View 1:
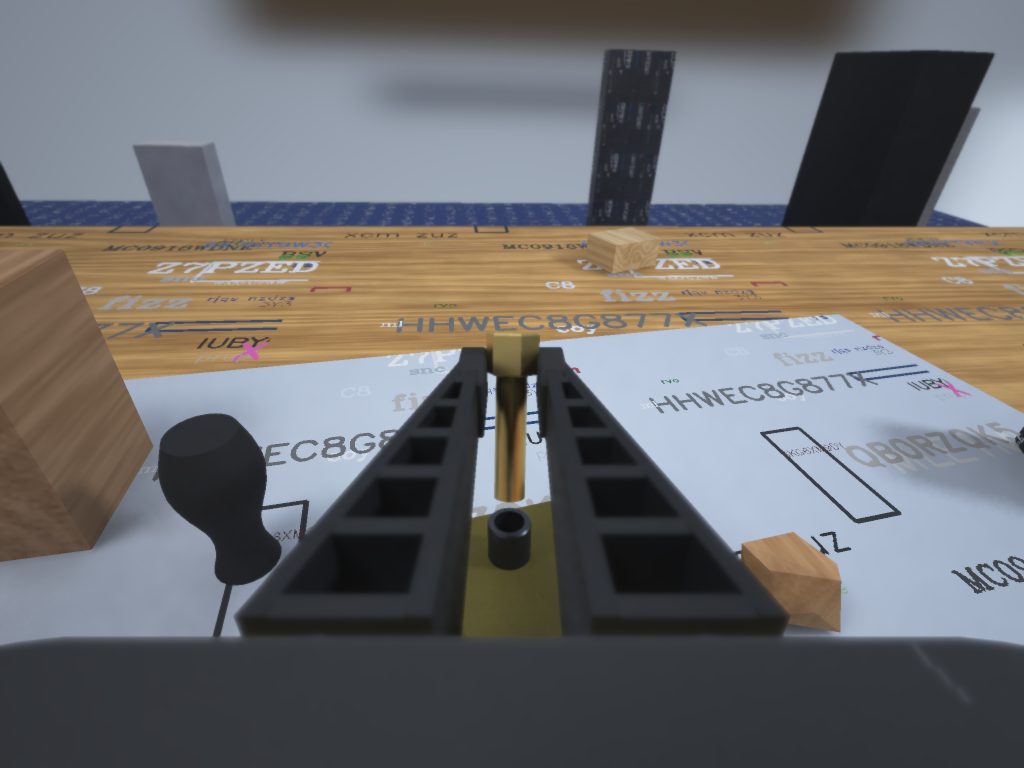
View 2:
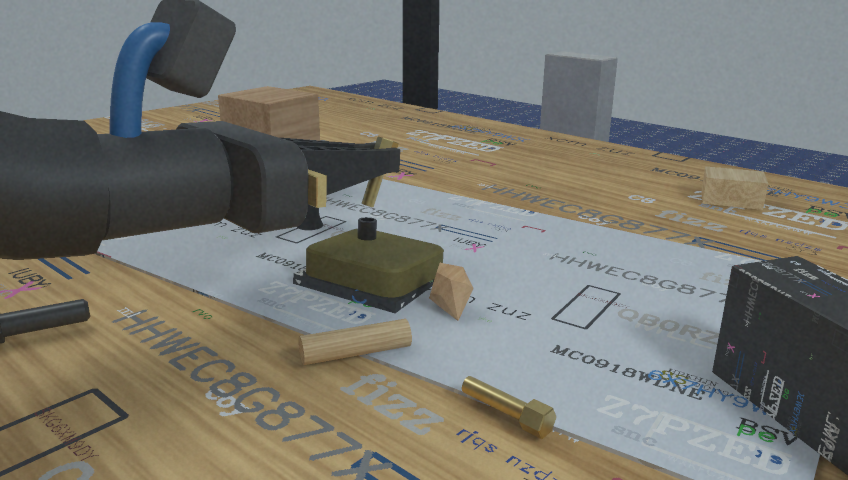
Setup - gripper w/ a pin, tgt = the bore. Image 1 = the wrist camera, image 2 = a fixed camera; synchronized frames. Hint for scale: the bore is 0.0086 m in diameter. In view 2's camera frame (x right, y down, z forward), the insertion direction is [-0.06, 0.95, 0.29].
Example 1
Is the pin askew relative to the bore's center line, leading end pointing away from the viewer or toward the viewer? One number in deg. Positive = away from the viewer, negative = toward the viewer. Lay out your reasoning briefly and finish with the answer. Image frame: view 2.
If it were straight, the pin would be seen about 76° from end-on
It's seen about 87° from end-on
Its tail end leans 87 - 76 = 11° away from the viewer, so its leading end points toward the viewer
So: -11
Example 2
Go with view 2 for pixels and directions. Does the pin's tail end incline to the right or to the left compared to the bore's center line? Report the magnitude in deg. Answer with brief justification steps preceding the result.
Leading end at [367, 205]
30 mm back along its center line: [381, 160]
If it were straight, that would be at [369, 159]
The difference has a component of 12.6 px to the right
At about 1.59 px/mm, that's 12.6 / 1.59 = 7.9 mm
Its tail end leans asin(7.9 / 30) = 15° that way, so its leading end points to the left
So: Right, 15 degrees
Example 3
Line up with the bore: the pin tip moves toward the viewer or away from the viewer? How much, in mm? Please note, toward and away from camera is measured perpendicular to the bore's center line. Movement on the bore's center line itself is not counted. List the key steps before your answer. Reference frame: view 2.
View 2: leading end at [367, 205], bore at [367, 219]
View 1: leading end at [509, 496], bore at [509, 521]
Let g be the gap along the axis, d the offset away from view 2's camera, and s the offset to the right in view 2
s ≈ -0.4 mm
In view 2 it looks 8.9 mm out along the axis: 0.96 g + 0.27 d = 8.9
In view 1 it looks 0.0 mm across the axis (right is positive): -0.78 d + 0.62 s = 0.0
Solving: g = 9.4 mm, d = -0.3 mm
So: Away, 0.3 mm
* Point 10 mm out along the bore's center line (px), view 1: [509, 493]
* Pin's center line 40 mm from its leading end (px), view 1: [512, 347]
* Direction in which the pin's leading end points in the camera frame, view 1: [-0.02, 0.99, 0.15]
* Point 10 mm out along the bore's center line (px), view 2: [368, 204]
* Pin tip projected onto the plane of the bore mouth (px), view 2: [366, 219]
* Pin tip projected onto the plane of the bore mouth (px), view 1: [509, 523]
